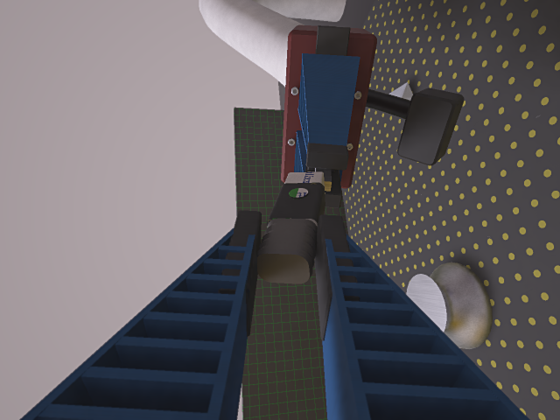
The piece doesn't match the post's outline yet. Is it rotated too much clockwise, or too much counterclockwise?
It's rotated too much counterclockwise.

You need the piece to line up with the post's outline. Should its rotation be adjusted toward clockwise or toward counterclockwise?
It should be adjusted toward clockwise.

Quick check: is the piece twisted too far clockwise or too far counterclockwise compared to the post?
counterclockwise

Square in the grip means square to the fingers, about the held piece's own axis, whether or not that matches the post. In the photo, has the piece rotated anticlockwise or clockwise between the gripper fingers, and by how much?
It has rotated 10° anticlockwise between the fingers.

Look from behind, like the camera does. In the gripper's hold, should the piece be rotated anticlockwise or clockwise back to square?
It should be rotated clockwise by 10 degrees.

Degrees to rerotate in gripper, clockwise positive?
+10°

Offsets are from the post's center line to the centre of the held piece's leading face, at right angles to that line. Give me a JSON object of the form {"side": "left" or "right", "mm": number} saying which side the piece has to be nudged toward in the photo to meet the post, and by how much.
{"side": "right", "mm": 7}

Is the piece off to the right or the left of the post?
It's off to the left.

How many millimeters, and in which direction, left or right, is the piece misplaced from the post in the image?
7 mm, left

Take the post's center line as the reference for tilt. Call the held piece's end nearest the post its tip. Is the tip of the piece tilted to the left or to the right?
The tip is tilted to the right.
